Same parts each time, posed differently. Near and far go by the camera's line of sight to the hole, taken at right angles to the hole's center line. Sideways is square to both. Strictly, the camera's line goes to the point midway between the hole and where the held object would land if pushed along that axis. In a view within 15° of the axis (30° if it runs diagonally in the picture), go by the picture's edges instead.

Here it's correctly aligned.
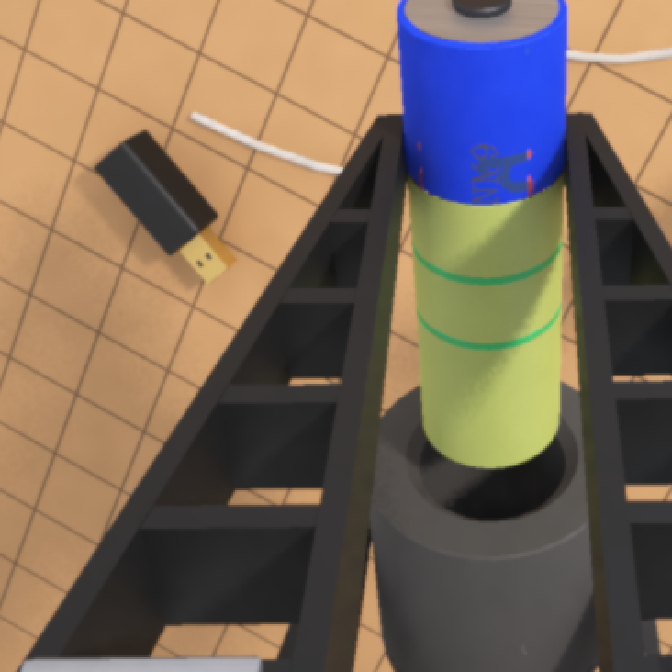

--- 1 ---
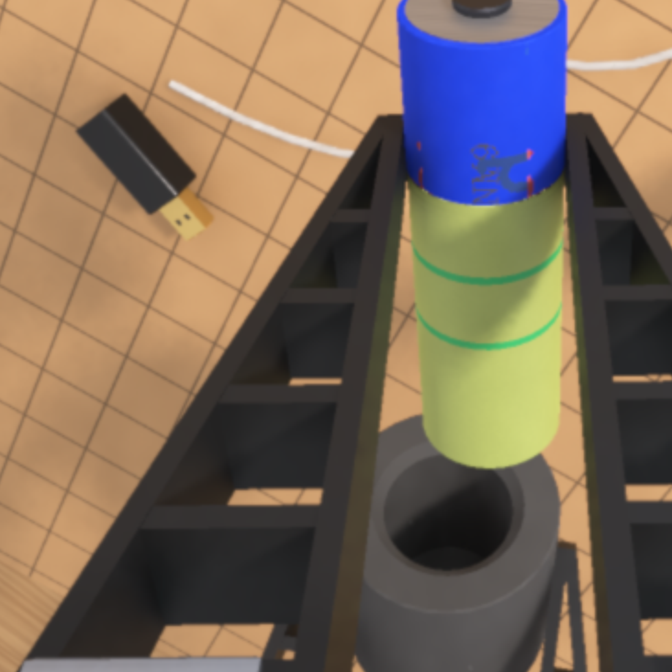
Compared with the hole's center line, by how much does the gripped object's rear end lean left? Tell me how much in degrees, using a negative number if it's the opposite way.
2.6

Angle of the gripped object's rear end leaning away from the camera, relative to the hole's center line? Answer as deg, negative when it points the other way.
10.3

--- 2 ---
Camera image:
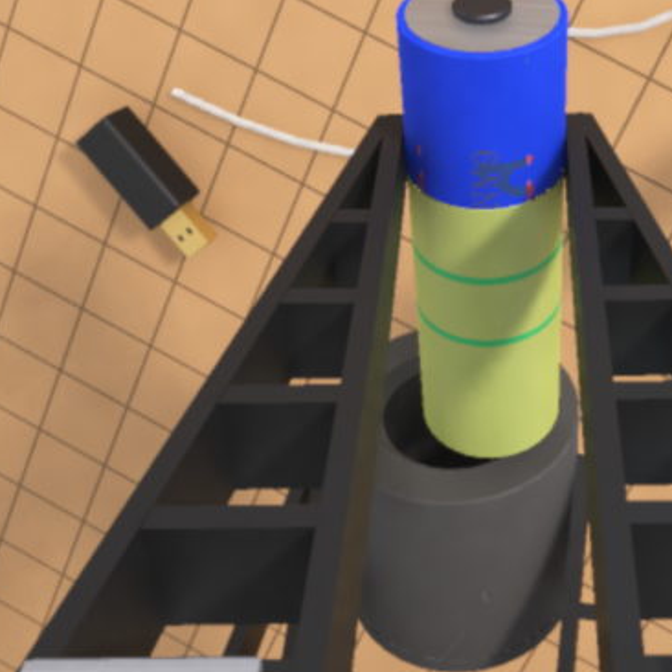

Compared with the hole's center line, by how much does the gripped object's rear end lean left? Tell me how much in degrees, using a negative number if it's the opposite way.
0.1

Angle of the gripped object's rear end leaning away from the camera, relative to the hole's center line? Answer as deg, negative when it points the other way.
-3.2

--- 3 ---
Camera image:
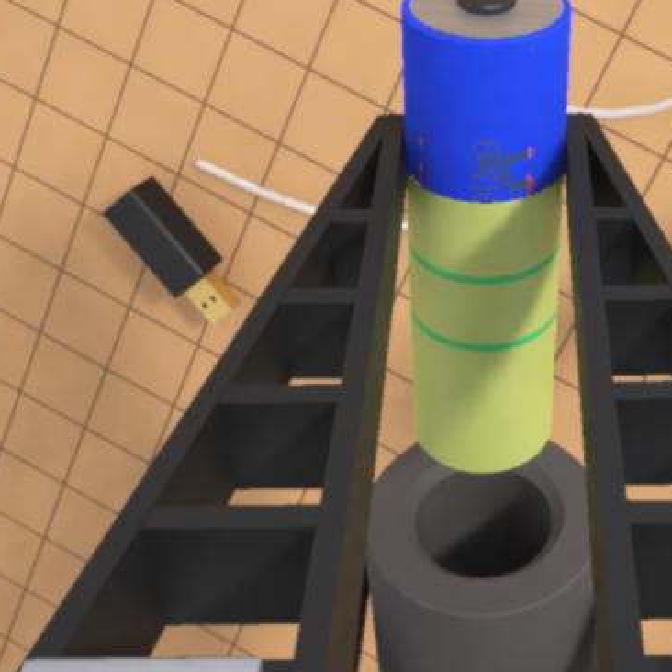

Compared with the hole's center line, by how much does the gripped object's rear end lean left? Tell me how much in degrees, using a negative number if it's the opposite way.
-1.6

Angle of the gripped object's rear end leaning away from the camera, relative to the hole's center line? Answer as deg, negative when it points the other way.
1.6

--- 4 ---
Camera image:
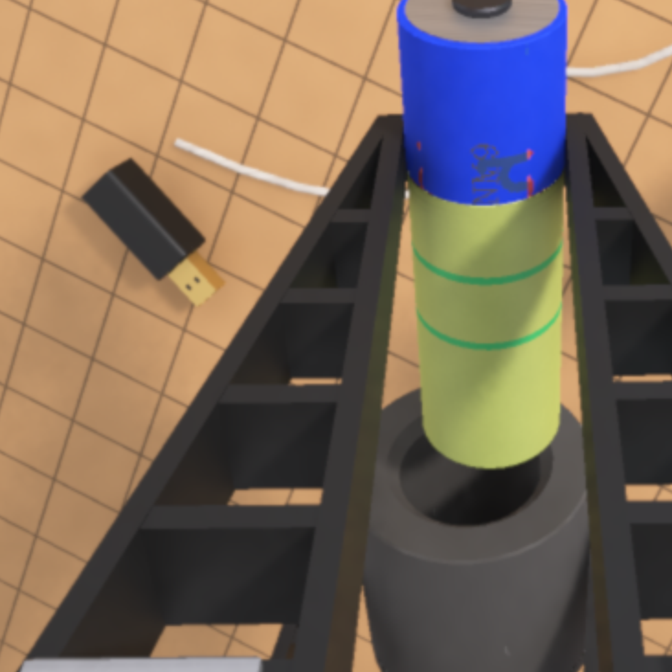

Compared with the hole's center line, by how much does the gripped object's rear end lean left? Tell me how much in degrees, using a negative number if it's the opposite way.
-1.7

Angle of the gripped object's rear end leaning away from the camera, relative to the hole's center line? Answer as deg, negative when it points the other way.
-0.7

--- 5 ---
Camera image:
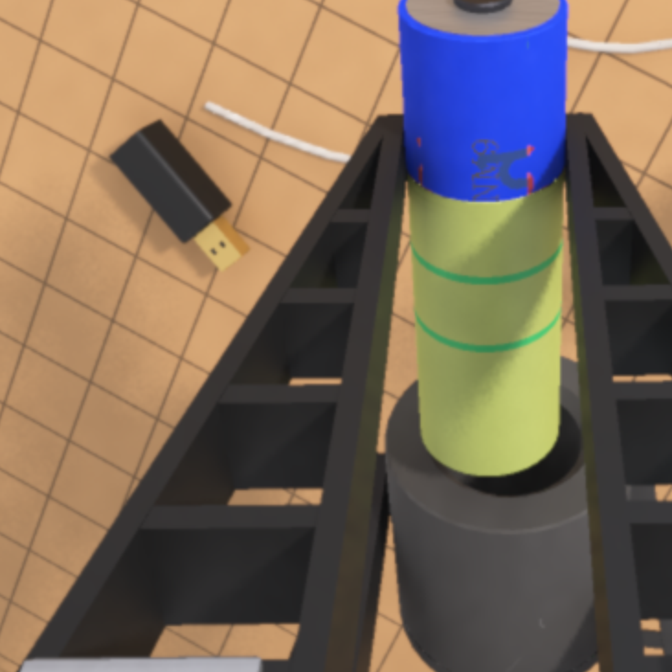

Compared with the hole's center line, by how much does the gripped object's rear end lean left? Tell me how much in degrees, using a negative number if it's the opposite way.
-0.3

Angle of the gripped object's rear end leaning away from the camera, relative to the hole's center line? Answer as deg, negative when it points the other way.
2.5

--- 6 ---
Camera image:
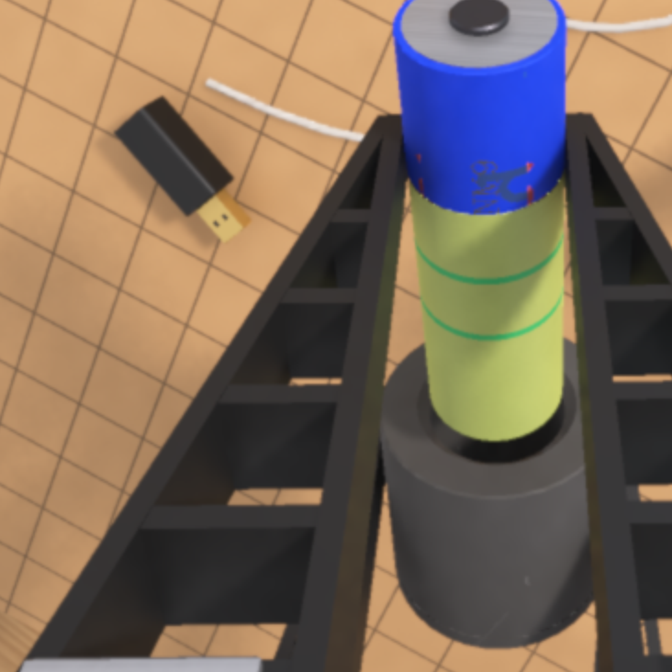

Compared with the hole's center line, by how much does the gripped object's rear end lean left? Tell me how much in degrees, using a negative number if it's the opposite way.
0.7

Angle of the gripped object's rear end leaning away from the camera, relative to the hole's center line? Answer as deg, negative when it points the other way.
-5.4

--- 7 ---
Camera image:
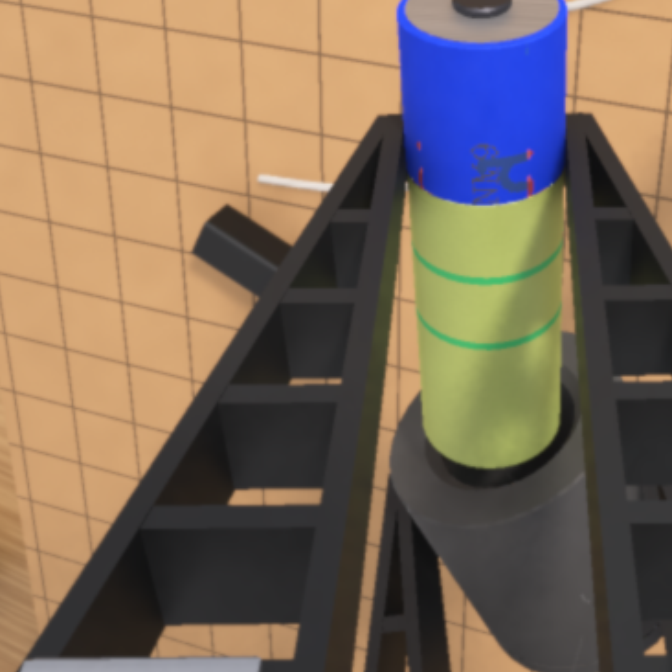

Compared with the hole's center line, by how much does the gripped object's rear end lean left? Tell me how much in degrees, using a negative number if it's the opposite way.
-20.2
